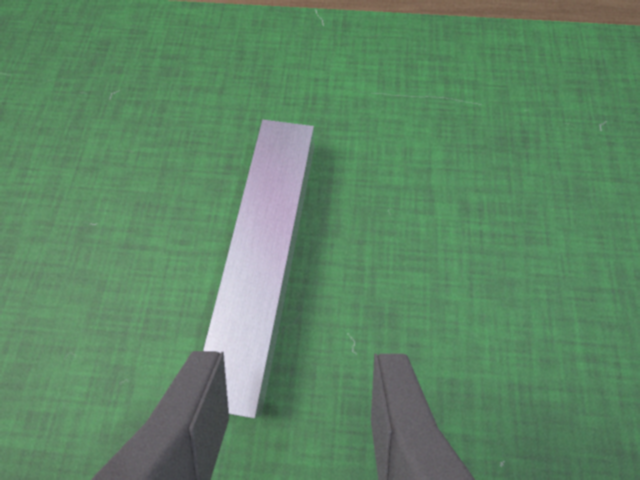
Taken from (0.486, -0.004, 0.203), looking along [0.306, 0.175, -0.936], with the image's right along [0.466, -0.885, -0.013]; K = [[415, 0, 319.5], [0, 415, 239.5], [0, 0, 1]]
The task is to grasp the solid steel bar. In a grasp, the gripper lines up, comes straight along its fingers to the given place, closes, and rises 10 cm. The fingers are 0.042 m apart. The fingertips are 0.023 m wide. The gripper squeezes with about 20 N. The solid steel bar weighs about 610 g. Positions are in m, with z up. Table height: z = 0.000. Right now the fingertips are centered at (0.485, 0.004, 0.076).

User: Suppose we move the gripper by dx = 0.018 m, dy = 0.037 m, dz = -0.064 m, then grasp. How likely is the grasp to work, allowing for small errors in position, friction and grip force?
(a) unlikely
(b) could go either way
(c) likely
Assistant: b

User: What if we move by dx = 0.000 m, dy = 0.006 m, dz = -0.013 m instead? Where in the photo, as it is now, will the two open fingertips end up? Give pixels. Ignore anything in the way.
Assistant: (221, 378) and (352, 379)

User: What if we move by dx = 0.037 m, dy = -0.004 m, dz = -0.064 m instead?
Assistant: (307, 317) and (399, 318)

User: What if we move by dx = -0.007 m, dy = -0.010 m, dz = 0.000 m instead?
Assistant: (244, 428) and (394, 431)
